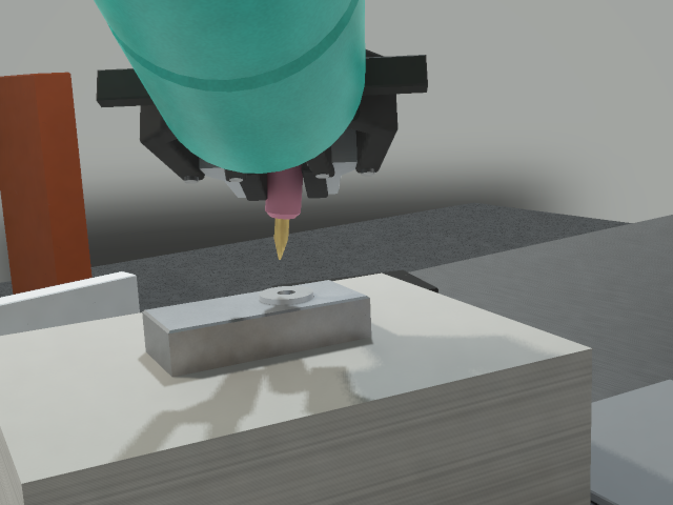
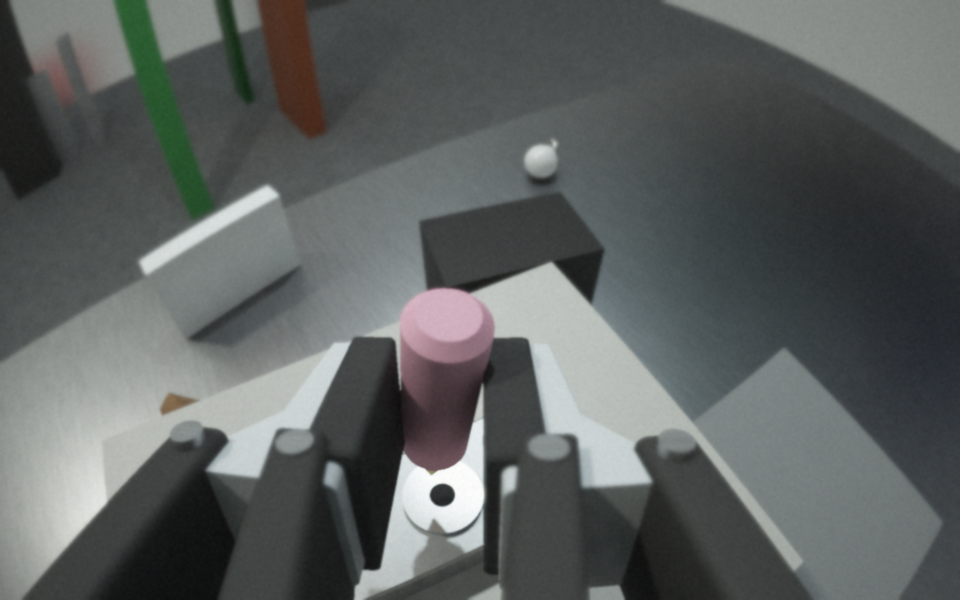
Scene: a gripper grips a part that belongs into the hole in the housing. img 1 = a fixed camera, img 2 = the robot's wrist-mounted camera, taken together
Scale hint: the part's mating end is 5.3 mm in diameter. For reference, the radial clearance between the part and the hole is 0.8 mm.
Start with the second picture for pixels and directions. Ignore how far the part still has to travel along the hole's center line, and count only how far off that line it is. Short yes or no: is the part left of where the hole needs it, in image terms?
Yes
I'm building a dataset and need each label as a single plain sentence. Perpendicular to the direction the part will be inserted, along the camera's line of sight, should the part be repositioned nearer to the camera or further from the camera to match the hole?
It should be repositioned nearer to the camera.
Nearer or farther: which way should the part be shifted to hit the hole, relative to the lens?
Nearer
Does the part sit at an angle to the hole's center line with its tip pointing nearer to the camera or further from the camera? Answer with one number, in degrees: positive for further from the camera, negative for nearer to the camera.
2
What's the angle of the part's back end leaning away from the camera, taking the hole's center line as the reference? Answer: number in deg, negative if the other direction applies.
-2
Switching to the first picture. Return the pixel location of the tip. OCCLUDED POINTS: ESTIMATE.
(279, 259)
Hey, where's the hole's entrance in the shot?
(286, 292)
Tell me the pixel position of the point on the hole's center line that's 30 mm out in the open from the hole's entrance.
(281, 213)
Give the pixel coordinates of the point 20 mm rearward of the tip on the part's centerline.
(283, 207)
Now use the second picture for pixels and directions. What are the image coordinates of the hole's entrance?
(442, 494)
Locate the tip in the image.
(431, 474)
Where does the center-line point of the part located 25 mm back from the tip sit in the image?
(436, 425)
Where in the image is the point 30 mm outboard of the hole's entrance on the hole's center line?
(432, 443)
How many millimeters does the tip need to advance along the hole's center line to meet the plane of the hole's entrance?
13 mm
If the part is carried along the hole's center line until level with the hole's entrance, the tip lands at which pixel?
(435, 493)
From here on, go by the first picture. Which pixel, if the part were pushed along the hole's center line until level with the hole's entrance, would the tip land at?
(281, 292)
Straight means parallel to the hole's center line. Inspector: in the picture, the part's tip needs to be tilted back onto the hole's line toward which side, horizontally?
Right
